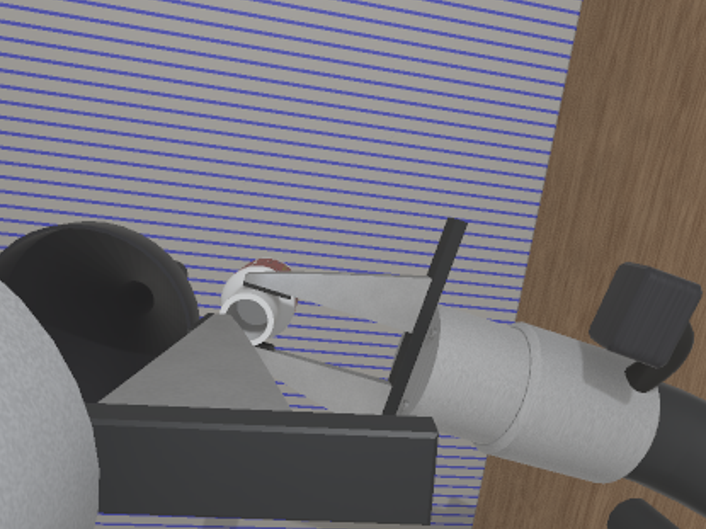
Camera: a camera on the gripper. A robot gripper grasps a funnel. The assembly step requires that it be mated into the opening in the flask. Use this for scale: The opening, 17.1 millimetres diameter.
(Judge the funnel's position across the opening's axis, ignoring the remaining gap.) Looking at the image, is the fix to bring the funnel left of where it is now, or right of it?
The fix is to bring it right.

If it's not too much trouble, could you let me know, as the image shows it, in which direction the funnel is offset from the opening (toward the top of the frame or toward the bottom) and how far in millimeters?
Toward the top of the frame, 21.9 mm

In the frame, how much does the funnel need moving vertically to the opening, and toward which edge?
21.9 mm, toward the bottom edge

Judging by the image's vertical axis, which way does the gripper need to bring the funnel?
Down

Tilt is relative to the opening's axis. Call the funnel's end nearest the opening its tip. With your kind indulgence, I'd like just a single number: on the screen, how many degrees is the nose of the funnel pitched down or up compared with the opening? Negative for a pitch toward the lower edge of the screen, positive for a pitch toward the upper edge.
+2°

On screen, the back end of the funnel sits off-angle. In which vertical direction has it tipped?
Down
